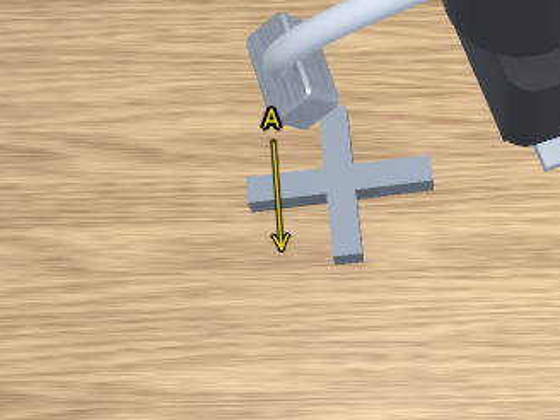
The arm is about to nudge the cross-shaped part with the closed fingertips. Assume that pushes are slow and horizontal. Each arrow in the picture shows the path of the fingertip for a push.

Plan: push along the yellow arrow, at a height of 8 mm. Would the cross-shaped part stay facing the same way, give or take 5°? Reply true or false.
false
